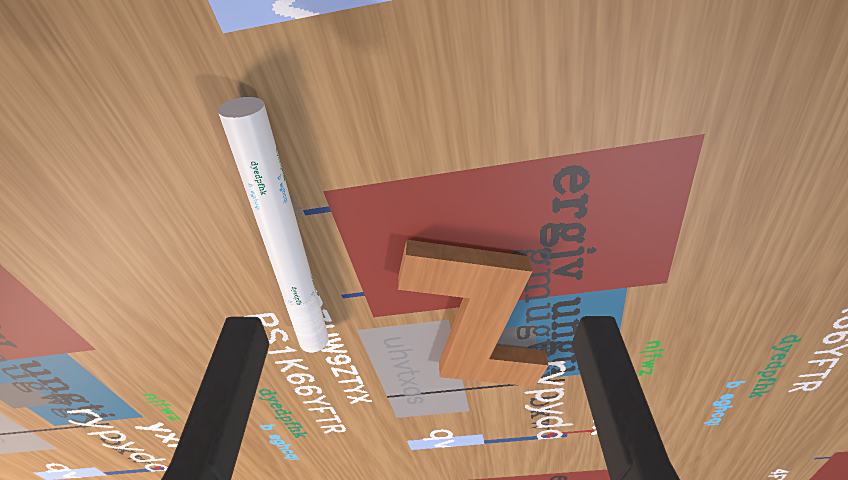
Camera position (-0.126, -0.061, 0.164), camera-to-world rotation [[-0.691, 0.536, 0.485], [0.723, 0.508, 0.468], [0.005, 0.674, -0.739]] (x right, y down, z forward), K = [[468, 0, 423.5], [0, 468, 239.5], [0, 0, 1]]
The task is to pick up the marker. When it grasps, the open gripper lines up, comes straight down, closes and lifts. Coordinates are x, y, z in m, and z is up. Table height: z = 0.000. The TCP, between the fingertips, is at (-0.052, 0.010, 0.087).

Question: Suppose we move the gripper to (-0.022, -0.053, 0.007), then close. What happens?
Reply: It's held firmly, and lifts cleanly.

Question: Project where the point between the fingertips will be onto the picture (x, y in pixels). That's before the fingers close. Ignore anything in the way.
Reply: (240, 114)

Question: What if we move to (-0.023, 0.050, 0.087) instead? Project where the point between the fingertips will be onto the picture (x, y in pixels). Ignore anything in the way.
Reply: (448, 418)

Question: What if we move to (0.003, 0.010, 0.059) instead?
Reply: (318, 335)
